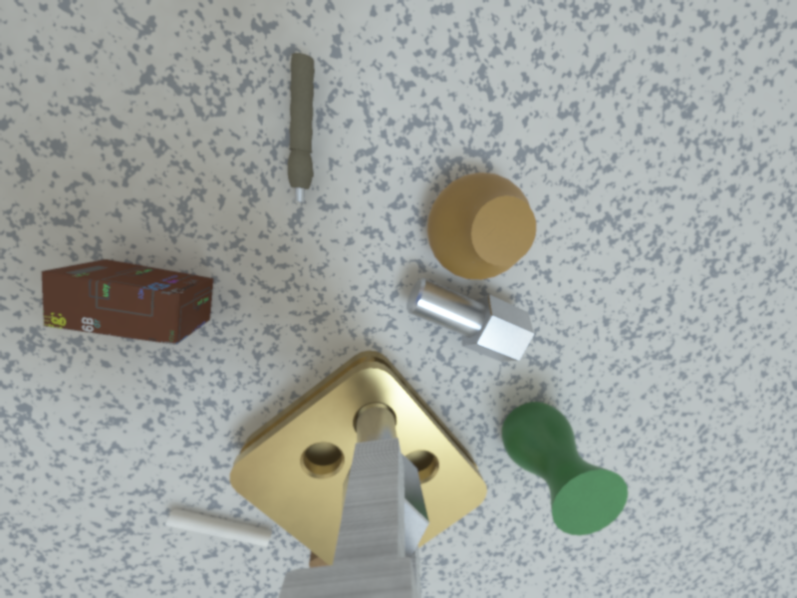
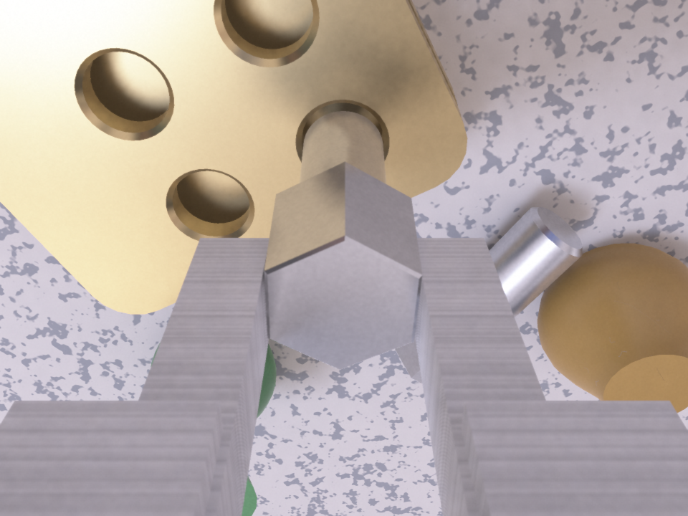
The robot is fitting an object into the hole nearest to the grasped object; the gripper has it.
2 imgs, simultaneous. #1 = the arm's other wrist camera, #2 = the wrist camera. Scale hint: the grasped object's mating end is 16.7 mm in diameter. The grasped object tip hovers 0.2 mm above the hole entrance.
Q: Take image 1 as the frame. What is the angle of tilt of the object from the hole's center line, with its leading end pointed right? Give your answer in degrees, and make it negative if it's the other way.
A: 0
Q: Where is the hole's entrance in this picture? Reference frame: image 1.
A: [375, 421]
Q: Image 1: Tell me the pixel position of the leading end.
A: [375, 421]
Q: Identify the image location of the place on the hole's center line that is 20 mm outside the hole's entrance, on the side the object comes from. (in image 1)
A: [377, 453]
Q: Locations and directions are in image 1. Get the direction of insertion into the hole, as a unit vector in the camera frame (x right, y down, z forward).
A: [-0.13, -0.26, 0.96]
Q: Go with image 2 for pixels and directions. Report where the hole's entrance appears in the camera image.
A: [342, 143]
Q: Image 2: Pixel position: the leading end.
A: [343, 145]
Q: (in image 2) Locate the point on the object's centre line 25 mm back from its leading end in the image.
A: [342, 209]
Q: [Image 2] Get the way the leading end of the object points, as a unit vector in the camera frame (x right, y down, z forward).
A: [0.00, -0.60, 0.80]
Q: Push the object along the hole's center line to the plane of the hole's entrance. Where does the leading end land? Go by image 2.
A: [343, 144]
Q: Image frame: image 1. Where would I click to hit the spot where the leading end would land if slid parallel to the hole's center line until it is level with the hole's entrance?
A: [375, 421]
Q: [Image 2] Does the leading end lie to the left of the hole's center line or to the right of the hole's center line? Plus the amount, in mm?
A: 0 mm
